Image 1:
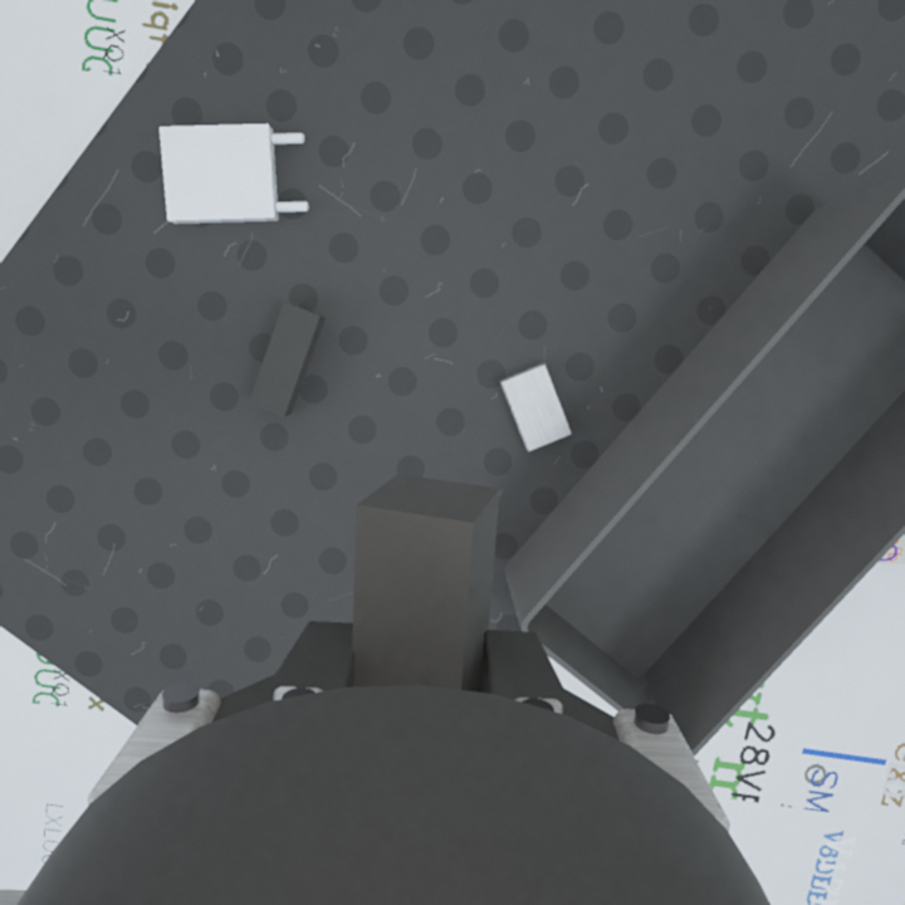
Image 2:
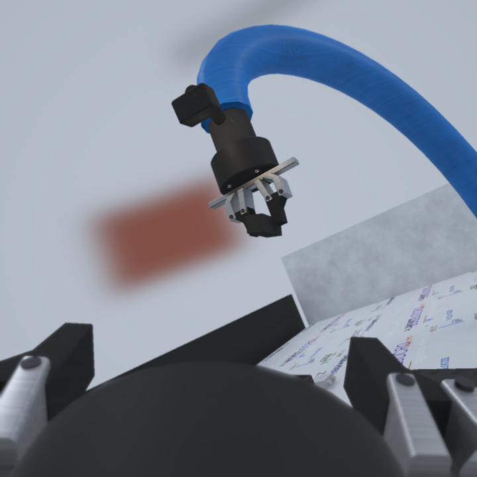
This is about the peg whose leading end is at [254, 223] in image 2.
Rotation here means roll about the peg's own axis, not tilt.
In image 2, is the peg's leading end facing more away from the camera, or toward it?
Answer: Toward
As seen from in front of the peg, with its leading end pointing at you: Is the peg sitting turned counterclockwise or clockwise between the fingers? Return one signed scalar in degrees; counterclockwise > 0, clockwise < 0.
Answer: -17
